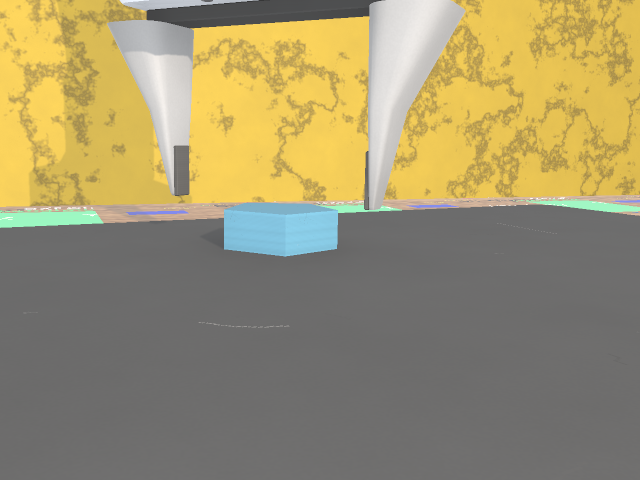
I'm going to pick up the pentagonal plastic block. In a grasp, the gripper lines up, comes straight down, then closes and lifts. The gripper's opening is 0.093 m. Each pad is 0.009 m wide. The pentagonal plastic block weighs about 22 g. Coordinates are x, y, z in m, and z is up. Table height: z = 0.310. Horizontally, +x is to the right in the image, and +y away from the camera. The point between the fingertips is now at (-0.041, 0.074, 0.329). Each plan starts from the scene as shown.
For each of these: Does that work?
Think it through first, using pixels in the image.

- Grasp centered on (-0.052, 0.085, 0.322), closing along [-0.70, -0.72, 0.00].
Open fingertips: (156, 221) and (318, 207)
Their height above the table: 0.012 m
Way in: clear.
The fingers overlap it by 0.005 m from their tips.
They only catch its edge, so the first finger pushes it aside.
Answer: No.

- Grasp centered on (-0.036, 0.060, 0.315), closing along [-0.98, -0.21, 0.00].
Open fingertips: (163, 239) and (385, 236)
Their height above the table: 0.005 m
Way in: clear.
The fingers overlap it by 0.012 m from their tips.
Width at the pads: 0.046 m
Once gripped, the pads press on it head-on.
Weight: about 22 g
Center of mass: (280, 227), 0.009 m horizontally from the middle of where it's gripped
The pads can hold that.
Answer: Yes.
